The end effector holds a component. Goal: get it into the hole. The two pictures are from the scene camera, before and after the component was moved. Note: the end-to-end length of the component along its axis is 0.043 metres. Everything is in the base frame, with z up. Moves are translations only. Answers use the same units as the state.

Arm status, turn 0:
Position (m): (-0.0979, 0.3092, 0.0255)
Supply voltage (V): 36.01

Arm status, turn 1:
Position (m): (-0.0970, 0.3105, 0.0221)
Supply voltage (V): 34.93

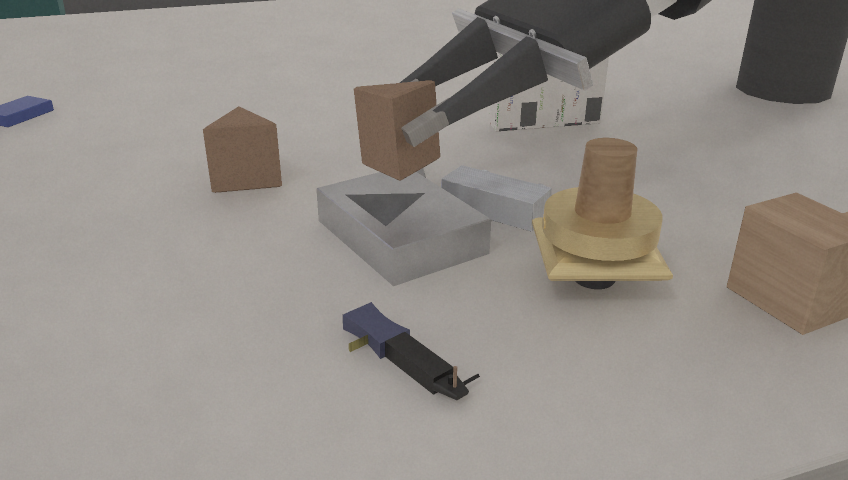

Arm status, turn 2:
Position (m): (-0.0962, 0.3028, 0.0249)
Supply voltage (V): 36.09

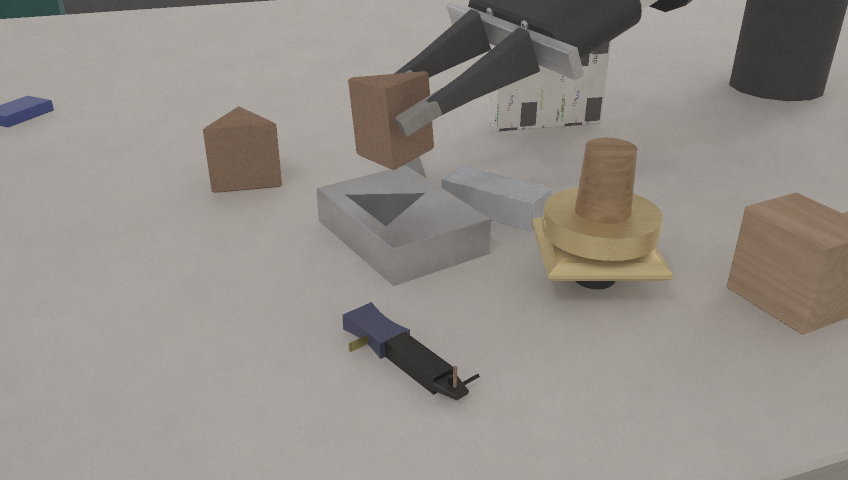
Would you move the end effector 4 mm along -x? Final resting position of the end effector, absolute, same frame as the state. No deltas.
(-0.1002, 0.3028, 0.0249)
